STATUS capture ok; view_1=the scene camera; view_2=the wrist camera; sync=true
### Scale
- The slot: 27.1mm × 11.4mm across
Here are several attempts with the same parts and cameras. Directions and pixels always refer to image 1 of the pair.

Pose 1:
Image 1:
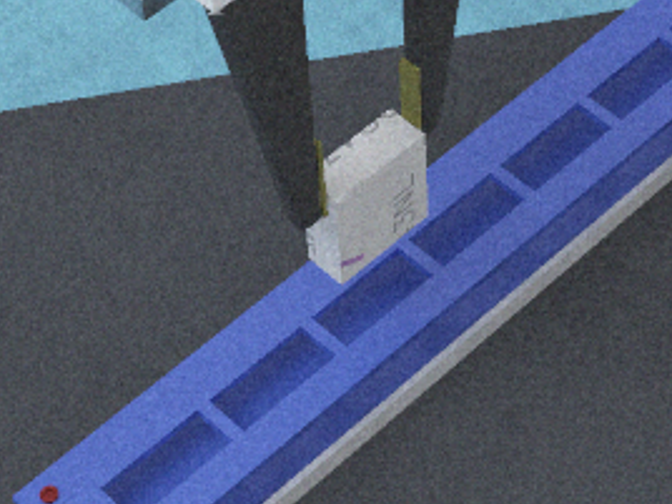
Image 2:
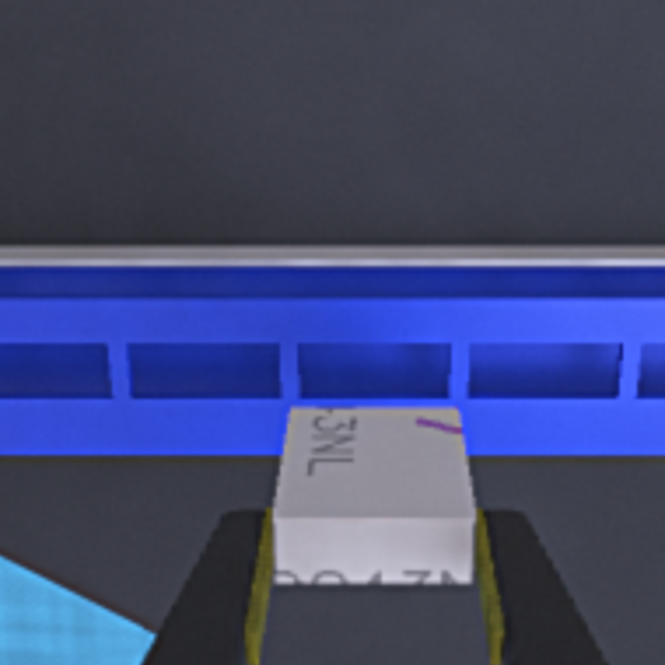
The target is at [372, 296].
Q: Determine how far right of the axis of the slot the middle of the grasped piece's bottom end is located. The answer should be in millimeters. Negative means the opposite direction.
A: 0.0

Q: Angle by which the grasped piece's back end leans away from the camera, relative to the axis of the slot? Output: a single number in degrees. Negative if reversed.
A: 0

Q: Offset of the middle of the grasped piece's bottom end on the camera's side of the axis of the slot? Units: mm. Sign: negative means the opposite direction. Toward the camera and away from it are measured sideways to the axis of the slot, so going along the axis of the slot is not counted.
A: 0.0

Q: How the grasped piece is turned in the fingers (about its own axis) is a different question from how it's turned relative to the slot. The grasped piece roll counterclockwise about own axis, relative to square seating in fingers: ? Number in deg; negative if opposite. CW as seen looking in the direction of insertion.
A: 0
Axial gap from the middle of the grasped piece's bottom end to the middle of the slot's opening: 21.2 mm

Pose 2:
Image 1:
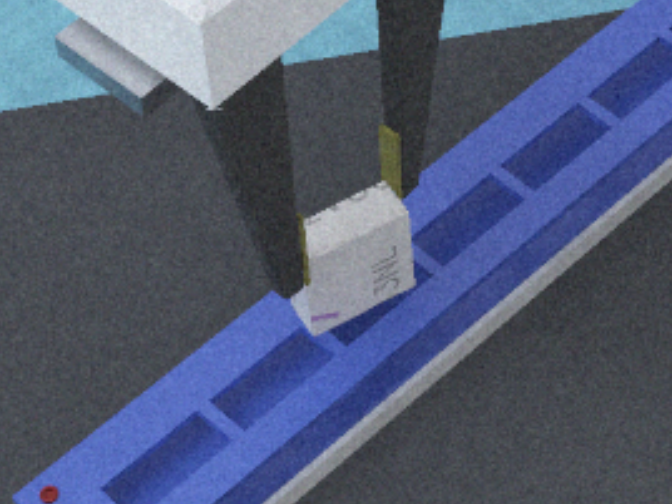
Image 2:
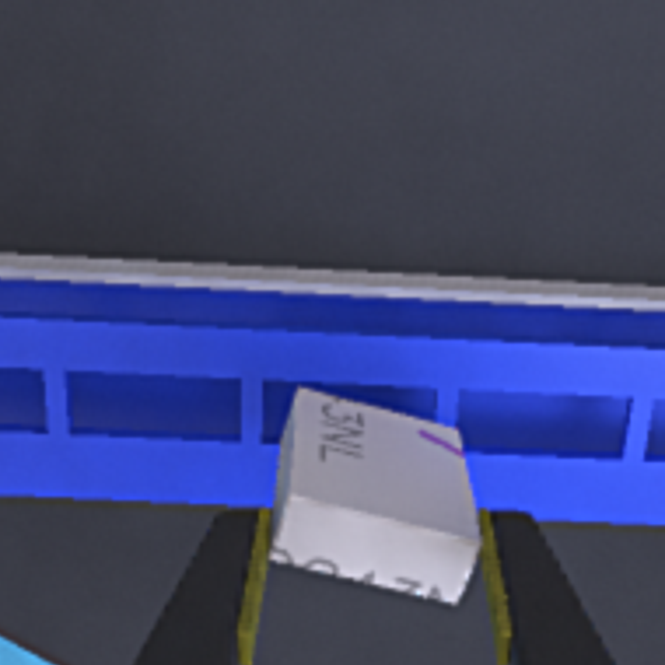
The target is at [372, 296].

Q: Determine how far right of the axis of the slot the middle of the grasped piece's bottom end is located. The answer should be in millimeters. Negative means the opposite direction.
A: -4.3

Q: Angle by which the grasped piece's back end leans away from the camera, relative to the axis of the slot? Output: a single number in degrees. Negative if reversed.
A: -1

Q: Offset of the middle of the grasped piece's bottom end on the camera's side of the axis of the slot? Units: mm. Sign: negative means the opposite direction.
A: 0.1

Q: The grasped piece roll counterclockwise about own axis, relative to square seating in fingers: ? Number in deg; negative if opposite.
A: -18
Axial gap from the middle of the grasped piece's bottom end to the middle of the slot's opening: 0.6 mm

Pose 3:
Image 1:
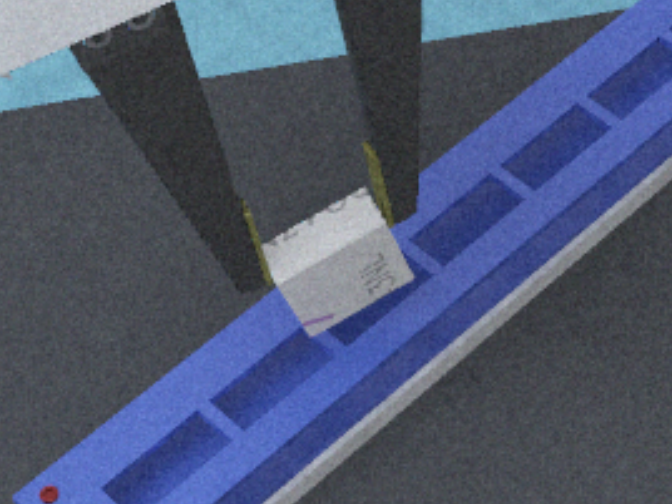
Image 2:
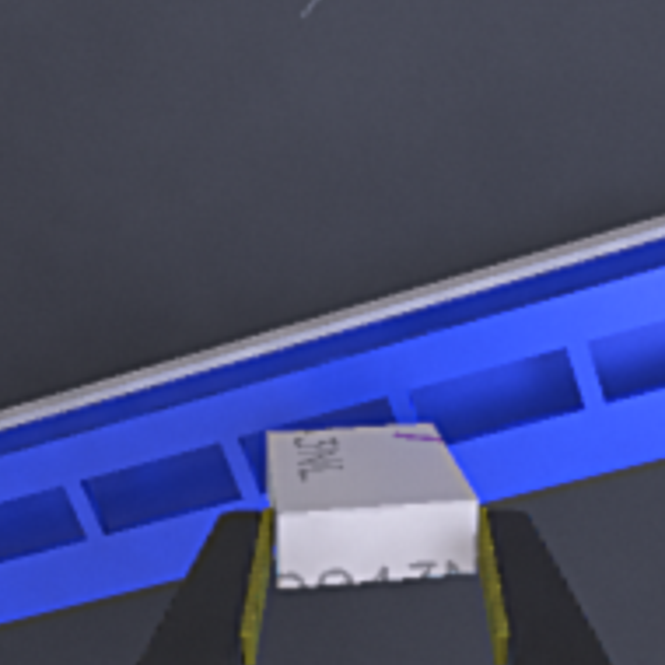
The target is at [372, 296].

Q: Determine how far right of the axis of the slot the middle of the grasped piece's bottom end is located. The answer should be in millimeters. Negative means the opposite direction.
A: -4.2

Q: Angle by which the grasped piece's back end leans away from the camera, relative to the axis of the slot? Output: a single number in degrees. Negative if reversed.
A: -10

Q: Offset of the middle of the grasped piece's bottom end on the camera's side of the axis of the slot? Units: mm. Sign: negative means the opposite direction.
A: 5.5

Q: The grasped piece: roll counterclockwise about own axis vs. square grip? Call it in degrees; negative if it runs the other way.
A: 0
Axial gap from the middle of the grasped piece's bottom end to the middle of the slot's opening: 10.0 mm

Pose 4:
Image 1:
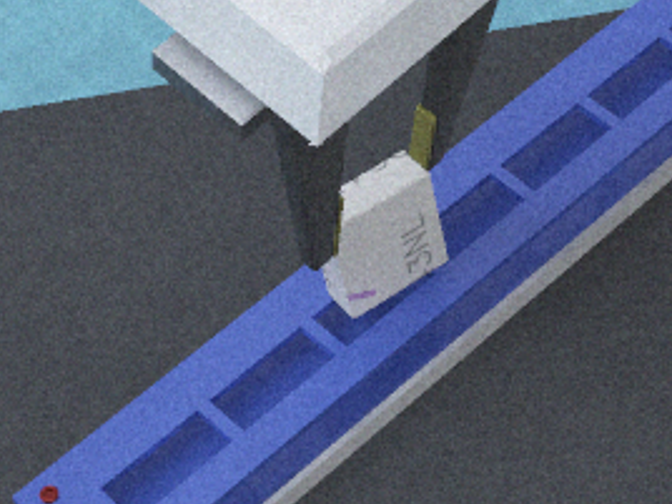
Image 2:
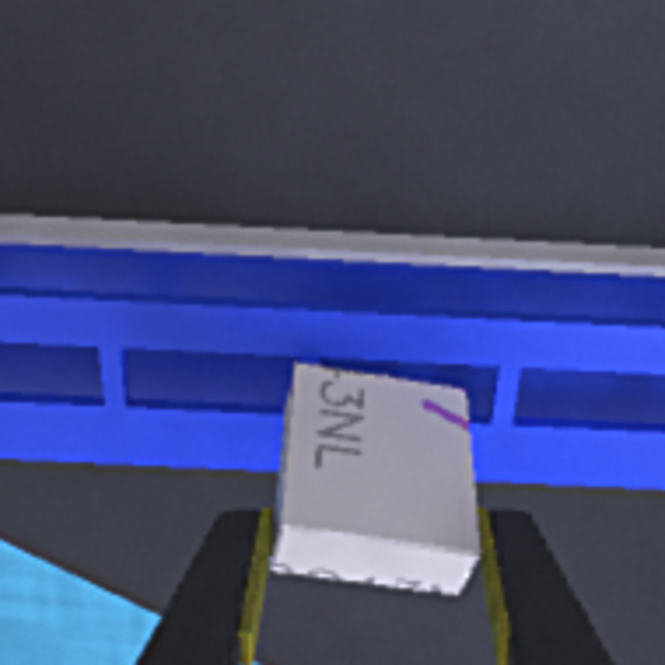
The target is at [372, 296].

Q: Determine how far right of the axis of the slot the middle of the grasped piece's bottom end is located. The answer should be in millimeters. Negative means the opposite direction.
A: 3.8

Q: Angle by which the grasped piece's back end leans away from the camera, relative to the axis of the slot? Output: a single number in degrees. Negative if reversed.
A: 7

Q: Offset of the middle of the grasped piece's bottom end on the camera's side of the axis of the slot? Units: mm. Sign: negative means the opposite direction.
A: -3.5

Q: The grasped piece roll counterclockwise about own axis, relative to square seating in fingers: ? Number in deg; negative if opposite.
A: -13
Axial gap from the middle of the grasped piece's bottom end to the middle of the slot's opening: 1.5 mm

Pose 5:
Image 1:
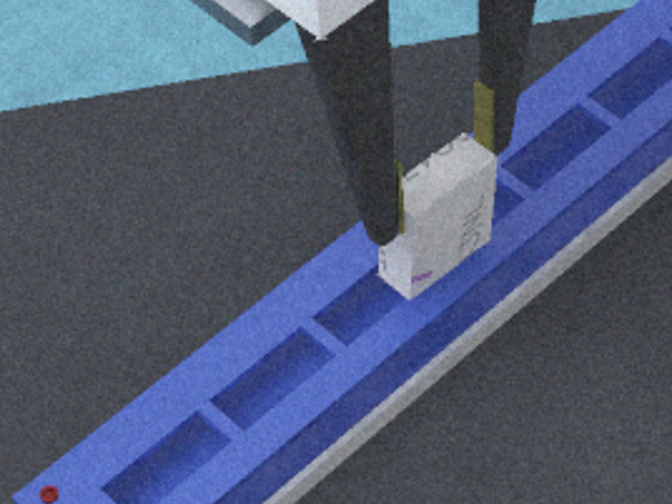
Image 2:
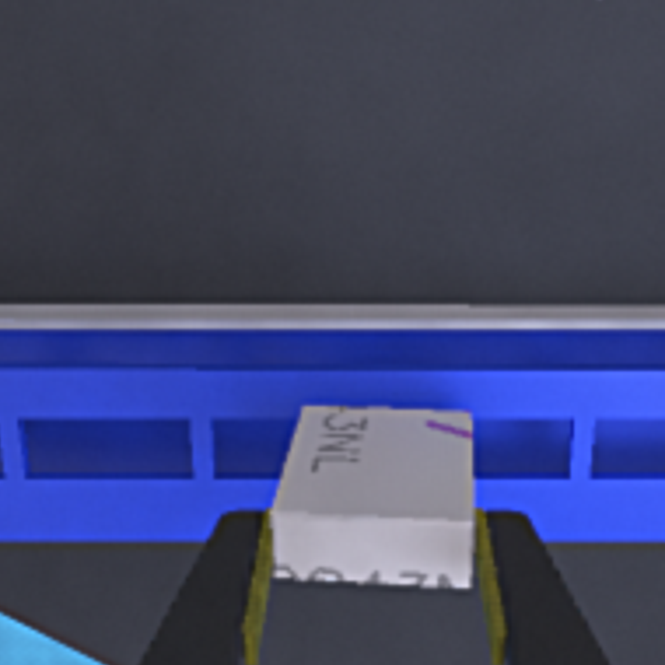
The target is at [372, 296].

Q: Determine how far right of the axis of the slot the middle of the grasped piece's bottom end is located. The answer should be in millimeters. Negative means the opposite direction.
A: 14.2

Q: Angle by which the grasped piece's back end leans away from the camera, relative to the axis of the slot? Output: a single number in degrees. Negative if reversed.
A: 4

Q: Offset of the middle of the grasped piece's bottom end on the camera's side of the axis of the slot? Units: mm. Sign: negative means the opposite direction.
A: -8.3

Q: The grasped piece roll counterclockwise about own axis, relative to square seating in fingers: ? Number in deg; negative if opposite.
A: 0
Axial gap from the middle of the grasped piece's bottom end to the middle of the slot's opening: 1.7 mm
